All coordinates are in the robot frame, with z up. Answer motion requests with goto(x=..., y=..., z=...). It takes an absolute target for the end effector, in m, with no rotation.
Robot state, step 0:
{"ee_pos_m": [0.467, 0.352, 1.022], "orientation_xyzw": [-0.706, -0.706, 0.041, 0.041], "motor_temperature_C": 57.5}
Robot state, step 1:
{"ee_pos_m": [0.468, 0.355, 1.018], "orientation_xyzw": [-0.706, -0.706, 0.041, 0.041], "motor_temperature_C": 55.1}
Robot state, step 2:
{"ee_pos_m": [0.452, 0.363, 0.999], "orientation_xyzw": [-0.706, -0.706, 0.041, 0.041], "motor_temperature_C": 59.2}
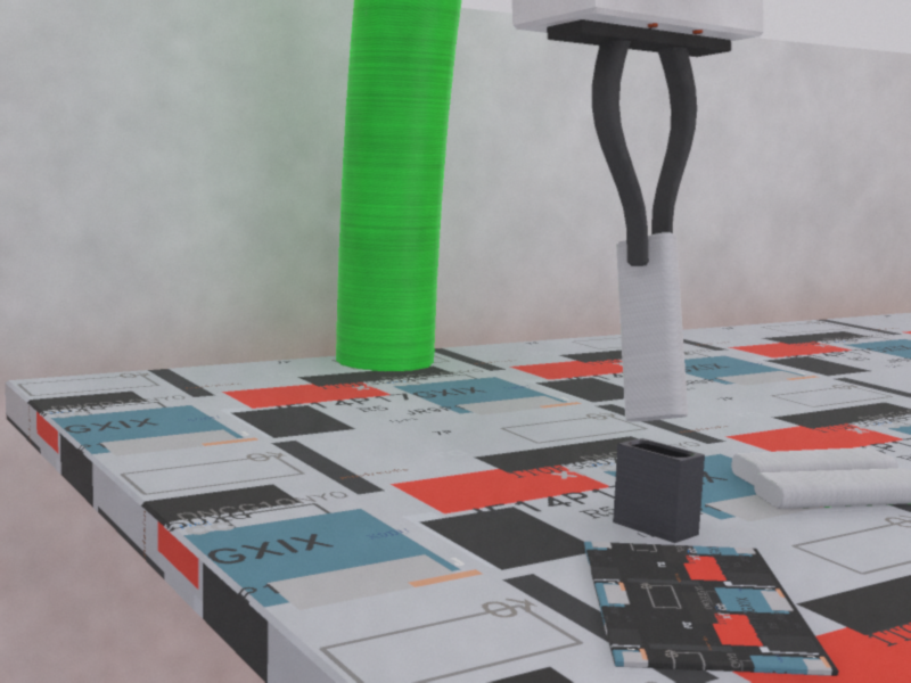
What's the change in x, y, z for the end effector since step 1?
[-0.016, 0.008, -0.019]

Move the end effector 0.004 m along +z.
goto(x=0.452, y=0.363, z=1.003)
